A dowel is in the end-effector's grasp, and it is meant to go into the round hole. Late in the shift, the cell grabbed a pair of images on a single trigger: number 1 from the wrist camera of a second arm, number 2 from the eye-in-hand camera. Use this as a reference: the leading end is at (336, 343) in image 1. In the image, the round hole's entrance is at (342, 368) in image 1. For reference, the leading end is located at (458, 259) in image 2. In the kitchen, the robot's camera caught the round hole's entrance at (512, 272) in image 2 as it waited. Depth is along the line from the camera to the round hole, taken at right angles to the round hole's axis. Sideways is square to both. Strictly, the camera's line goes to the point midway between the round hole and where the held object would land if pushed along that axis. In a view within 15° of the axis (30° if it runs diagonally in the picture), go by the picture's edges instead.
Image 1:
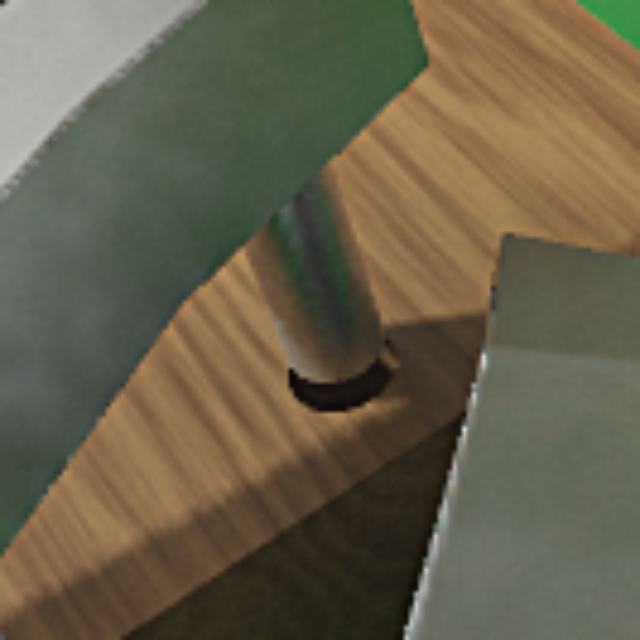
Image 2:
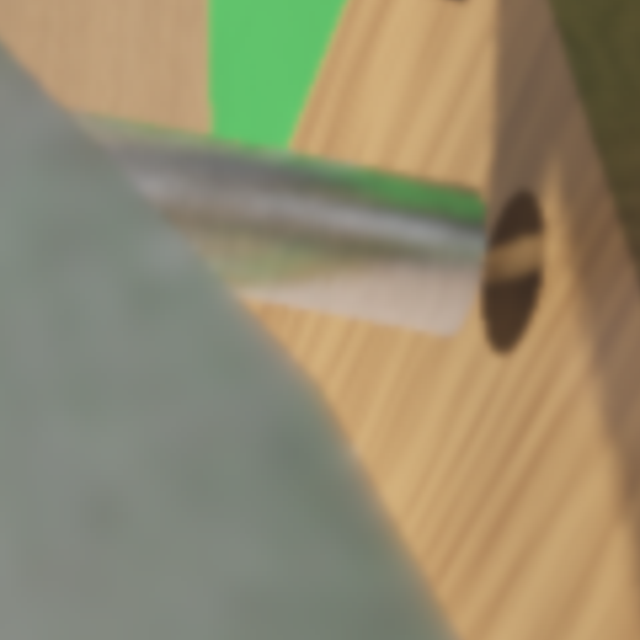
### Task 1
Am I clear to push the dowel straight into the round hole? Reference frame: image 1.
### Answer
Yes. It's lined up and straight, so push it straight in.
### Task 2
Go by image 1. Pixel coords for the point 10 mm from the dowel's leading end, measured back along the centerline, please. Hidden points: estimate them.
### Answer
(305, 258)
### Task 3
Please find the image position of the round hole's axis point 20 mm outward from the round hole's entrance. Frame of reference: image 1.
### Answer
(274, 201)
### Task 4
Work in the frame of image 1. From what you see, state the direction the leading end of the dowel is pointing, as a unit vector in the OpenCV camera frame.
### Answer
[0.11, 0.65, 0.75]
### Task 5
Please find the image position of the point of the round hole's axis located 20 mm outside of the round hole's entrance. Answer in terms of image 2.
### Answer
(160, 209)
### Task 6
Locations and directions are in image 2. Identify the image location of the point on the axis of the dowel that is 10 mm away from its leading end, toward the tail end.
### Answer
(281, 225)
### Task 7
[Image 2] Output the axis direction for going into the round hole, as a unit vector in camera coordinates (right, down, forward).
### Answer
[0.98, 0.18, 0.07]
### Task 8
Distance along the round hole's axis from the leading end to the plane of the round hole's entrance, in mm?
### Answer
3.0 mm
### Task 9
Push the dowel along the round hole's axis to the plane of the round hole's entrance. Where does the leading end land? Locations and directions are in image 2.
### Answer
(511, 268)
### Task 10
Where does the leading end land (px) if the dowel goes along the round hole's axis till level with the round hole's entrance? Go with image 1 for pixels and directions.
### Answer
(345, 366)
